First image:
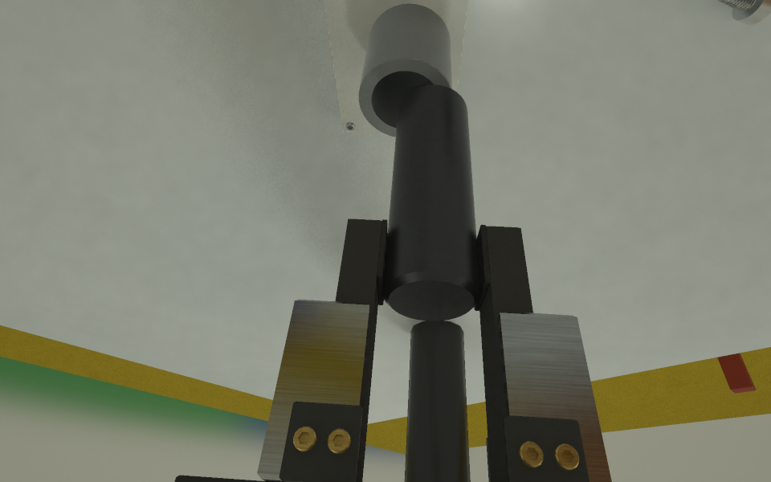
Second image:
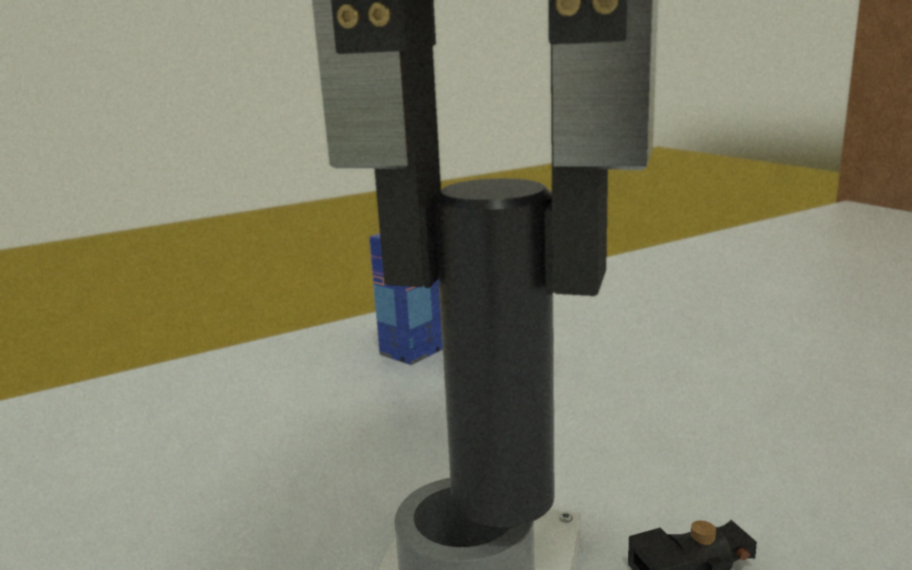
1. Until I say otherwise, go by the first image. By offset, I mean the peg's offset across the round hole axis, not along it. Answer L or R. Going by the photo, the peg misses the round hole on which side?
R

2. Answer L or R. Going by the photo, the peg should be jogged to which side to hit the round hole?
L

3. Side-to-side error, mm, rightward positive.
12.6 mm
